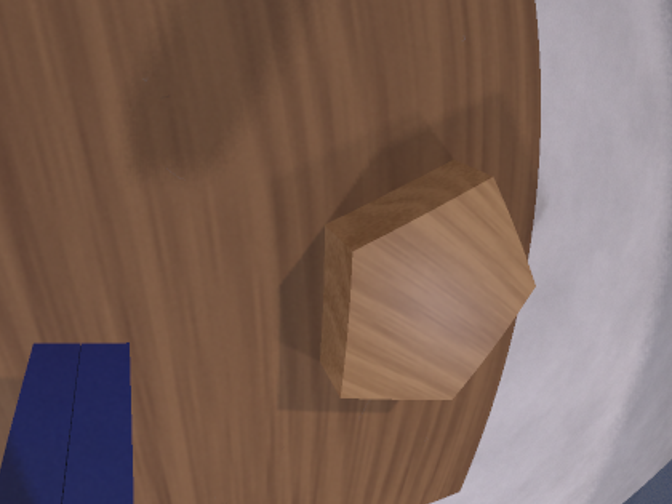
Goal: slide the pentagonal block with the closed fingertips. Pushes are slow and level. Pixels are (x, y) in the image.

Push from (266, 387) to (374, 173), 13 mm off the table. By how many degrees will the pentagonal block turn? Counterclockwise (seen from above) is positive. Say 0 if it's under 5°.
-22
